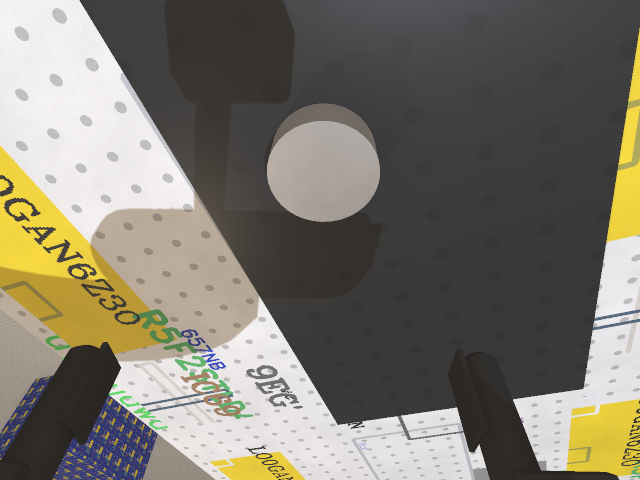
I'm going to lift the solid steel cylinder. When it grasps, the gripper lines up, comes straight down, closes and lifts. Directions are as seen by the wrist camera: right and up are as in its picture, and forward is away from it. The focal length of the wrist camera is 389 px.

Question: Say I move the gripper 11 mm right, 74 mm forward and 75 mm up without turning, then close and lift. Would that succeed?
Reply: Yes
